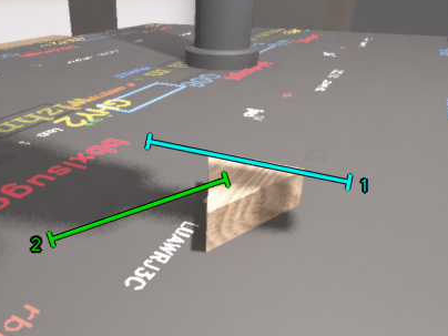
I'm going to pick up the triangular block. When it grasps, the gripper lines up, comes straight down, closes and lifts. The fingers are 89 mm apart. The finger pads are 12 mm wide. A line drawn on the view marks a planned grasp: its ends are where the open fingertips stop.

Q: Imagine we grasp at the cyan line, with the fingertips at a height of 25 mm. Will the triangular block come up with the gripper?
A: No
